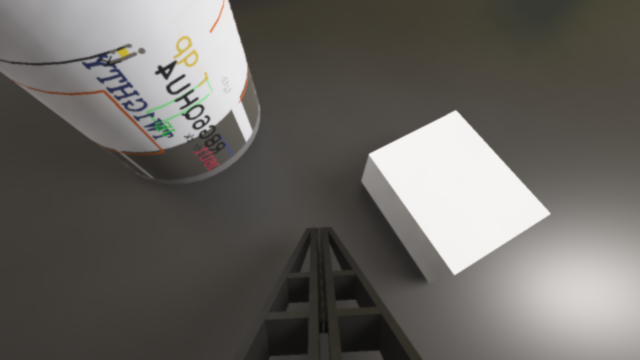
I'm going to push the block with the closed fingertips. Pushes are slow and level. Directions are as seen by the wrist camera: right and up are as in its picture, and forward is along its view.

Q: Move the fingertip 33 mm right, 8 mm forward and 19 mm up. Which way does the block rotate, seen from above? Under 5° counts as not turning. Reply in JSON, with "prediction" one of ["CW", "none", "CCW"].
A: {"prediction": "CW"}
